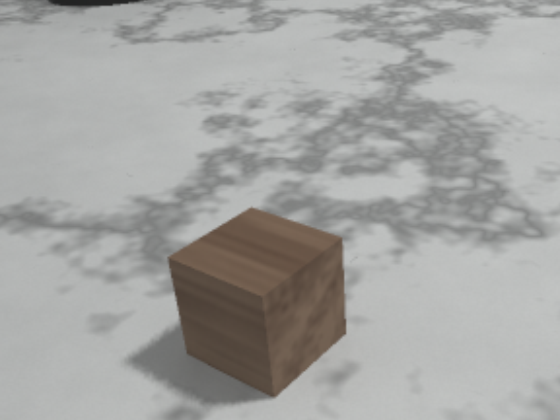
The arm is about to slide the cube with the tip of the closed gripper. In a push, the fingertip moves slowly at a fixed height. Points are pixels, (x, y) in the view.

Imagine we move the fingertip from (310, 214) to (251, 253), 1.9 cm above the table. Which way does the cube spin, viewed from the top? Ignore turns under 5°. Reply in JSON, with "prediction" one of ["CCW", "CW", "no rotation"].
{"prediction": "CCW"}
